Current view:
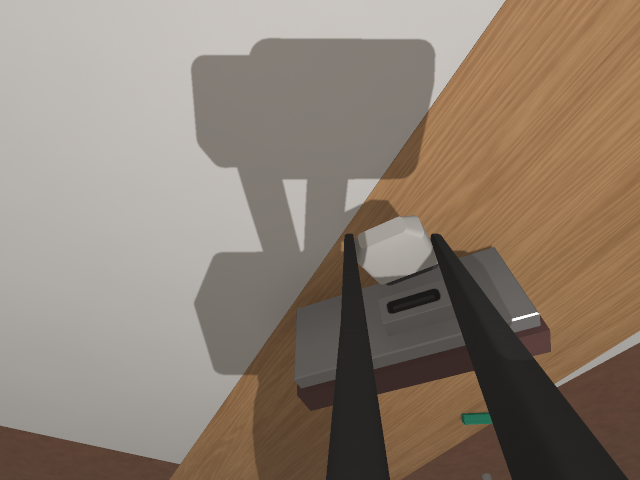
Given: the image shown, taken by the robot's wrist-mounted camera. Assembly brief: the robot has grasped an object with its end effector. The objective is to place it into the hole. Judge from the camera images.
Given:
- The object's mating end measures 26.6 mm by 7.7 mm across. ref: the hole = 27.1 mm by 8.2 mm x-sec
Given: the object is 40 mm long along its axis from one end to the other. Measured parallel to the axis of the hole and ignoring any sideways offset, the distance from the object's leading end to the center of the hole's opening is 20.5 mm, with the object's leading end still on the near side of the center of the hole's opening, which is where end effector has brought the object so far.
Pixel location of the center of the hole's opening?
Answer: [413, 301]

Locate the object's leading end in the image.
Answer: [410, 270]

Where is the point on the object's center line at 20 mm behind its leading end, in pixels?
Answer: [397, 253]

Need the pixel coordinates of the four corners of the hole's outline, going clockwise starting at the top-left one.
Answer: [385, 302], [437, 287], [442, 299], [388, 314]

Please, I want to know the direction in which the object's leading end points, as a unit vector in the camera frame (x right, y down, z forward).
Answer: [0.48, 0.43, 0.76]

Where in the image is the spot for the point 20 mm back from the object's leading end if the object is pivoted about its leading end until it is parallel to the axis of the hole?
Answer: [399, 239]

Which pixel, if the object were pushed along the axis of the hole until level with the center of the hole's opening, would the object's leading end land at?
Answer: [420, 298]

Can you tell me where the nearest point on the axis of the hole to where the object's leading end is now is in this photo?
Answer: [402, 273]

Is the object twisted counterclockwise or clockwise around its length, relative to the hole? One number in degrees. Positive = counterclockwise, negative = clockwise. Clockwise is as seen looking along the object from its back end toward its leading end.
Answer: -1.6

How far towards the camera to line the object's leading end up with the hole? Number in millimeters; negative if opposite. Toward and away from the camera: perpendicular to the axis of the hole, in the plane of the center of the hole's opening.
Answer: 0.5

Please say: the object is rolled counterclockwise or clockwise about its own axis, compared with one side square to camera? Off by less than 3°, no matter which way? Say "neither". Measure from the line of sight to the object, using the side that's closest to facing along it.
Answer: Clockwise

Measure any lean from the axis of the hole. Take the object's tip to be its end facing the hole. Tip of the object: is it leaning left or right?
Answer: Right.

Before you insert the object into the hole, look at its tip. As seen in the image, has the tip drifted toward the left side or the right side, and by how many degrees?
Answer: The right side, 8.6 degrees

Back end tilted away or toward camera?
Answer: toward

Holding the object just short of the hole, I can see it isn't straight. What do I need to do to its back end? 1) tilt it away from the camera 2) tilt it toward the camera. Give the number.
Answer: 1
